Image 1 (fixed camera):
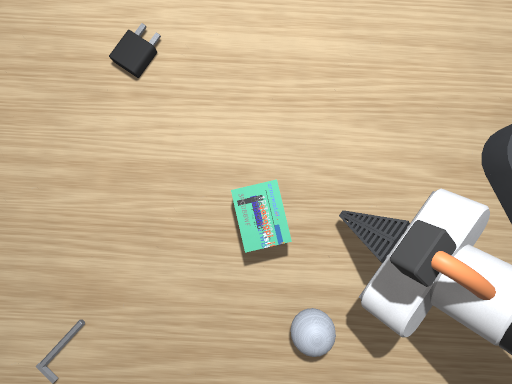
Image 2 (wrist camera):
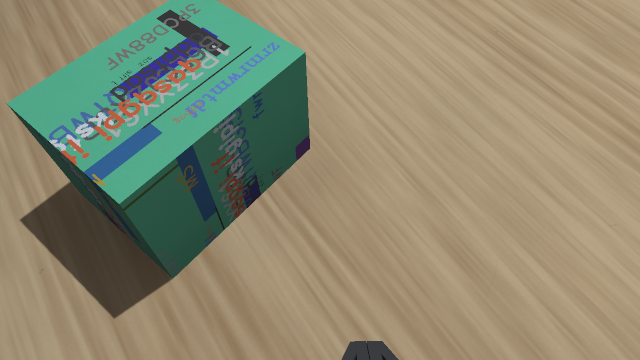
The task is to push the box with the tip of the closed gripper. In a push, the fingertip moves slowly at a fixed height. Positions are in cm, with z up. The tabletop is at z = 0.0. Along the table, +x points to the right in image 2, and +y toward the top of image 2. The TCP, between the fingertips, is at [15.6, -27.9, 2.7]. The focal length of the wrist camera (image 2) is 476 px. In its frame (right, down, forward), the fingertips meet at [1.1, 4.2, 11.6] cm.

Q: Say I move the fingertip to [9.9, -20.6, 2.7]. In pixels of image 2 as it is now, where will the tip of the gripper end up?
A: [182, 125]

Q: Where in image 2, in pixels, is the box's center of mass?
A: [182, 129]

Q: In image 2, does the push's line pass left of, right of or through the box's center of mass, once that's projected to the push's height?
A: Through it

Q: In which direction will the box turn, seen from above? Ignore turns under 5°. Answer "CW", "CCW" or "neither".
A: neither

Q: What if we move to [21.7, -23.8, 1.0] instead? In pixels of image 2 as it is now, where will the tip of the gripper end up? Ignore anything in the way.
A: [548, 234]

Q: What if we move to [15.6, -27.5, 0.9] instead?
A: [360, 354]
